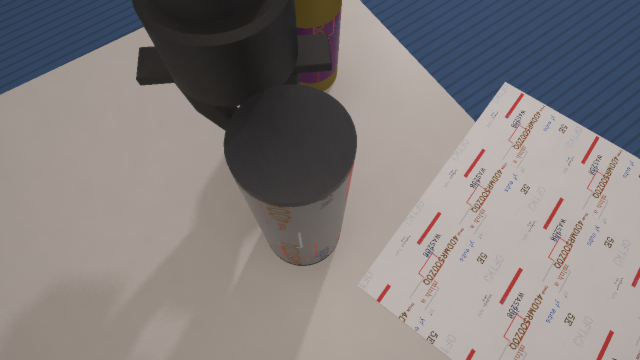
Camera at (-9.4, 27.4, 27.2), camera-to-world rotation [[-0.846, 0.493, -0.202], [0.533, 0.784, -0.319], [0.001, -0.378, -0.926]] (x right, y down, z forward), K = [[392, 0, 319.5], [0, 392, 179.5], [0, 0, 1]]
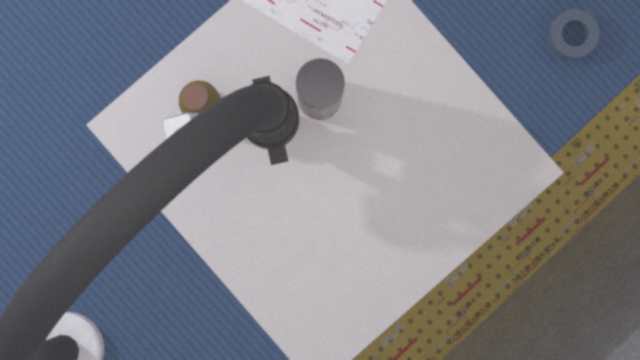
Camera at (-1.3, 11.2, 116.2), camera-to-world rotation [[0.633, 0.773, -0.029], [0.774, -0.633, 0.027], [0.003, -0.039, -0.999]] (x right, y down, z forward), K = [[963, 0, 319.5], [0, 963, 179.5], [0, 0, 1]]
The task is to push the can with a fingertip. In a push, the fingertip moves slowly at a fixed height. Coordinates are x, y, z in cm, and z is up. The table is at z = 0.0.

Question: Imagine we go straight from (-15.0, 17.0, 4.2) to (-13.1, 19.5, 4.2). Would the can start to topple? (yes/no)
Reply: no
